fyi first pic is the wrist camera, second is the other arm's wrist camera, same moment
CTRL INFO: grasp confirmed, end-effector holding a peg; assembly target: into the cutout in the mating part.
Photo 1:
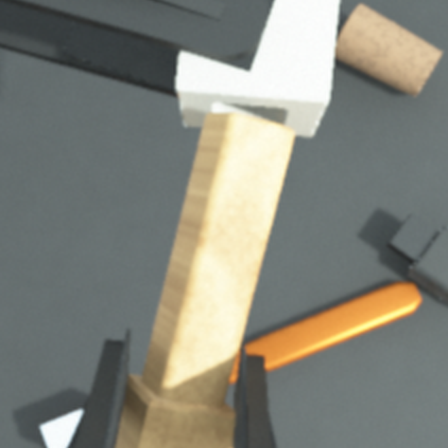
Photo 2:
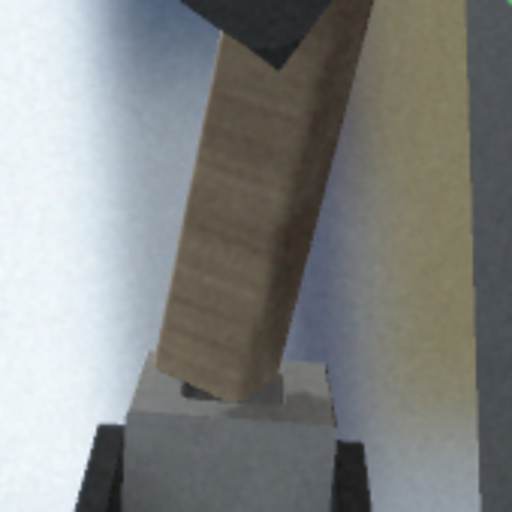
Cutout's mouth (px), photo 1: (249, 115)
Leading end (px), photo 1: (250, 120)
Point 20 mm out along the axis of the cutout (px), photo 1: (239, 213)
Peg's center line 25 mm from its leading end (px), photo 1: (219, 243)
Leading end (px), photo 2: (216, 370)
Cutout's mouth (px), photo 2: (234, 385)
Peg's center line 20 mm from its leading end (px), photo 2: (245, 241)
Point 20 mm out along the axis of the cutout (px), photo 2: (244, 247)
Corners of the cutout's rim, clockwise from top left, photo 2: (185, 365), (285, 372), (287, 406), (178, 398)
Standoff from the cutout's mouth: 1.9 mm
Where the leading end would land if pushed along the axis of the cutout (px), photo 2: (215, 383)
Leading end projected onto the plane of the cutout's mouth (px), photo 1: (251, 111)
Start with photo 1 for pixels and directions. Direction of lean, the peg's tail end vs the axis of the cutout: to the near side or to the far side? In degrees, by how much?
Far side, 8 deg
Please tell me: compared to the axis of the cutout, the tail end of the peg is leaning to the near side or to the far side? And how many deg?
Far side, 8 deg
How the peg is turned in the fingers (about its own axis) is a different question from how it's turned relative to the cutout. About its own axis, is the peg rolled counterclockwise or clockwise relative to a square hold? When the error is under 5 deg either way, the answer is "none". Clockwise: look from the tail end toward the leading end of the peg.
Clockwise
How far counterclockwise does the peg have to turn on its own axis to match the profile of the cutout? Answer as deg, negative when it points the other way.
24
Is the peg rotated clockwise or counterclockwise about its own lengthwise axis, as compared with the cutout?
Clockwise
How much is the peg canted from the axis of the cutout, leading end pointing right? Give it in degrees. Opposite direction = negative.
9
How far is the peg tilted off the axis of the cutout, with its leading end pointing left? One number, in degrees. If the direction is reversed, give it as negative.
-9
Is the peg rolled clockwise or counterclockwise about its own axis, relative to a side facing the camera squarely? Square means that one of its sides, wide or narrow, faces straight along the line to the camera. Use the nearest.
Clockwise
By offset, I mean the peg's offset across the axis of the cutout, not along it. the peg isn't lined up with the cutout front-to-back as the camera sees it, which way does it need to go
back, away from the camera
